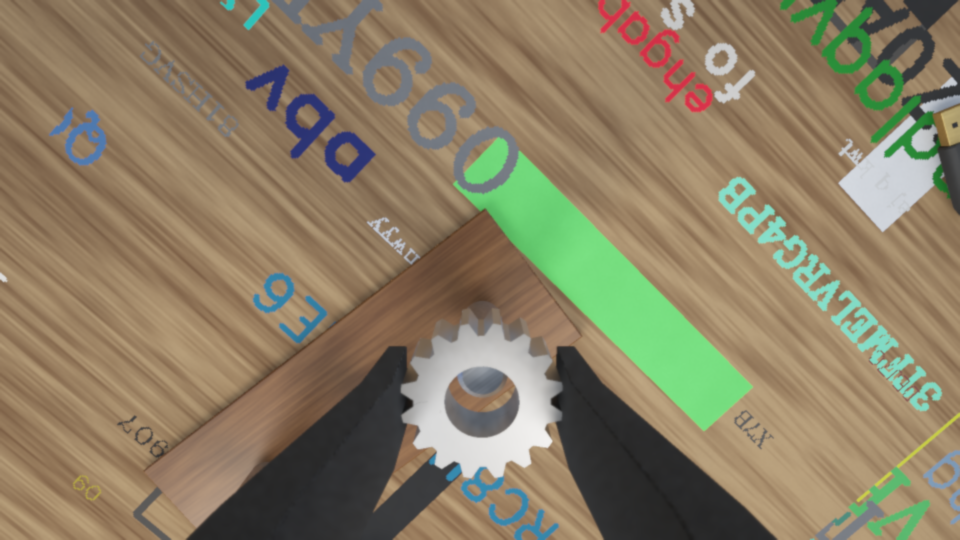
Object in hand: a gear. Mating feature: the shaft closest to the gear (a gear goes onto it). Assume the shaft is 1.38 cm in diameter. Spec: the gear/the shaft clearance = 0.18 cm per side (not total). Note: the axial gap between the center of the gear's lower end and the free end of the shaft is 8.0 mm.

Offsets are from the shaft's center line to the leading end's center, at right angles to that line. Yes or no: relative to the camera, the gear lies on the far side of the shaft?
No
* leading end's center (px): (481, 379)
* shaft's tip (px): (482, 375)
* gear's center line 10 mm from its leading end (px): (481, 393)
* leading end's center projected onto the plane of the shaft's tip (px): (481, 369)
